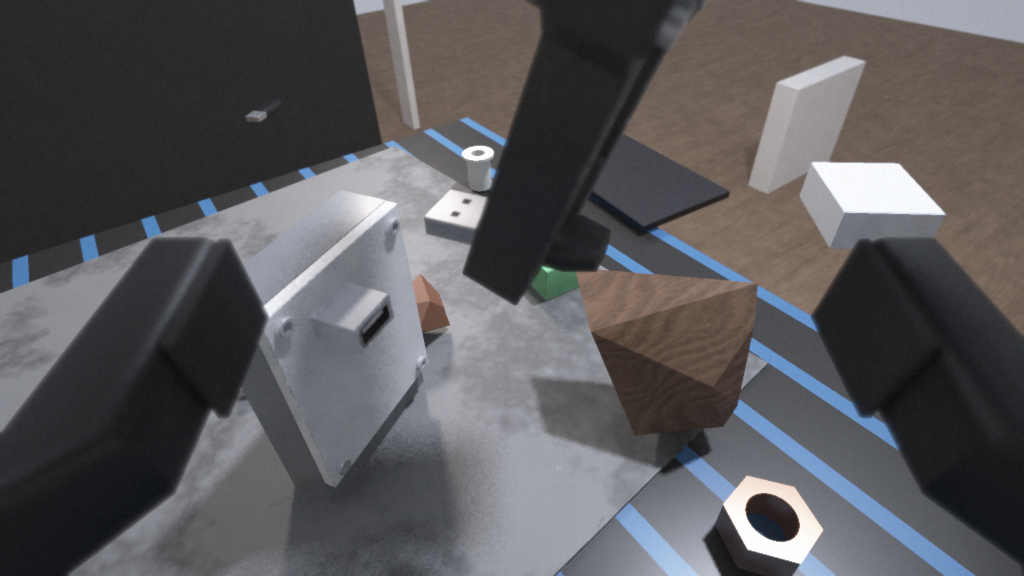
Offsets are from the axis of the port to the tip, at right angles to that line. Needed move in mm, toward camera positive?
-31.3 mm
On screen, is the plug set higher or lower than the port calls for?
higher
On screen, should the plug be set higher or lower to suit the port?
lower
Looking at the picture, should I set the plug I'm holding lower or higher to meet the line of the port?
lower
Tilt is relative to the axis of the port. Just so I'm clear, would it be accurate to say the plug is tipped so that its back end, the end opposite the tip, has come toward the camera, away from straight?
No
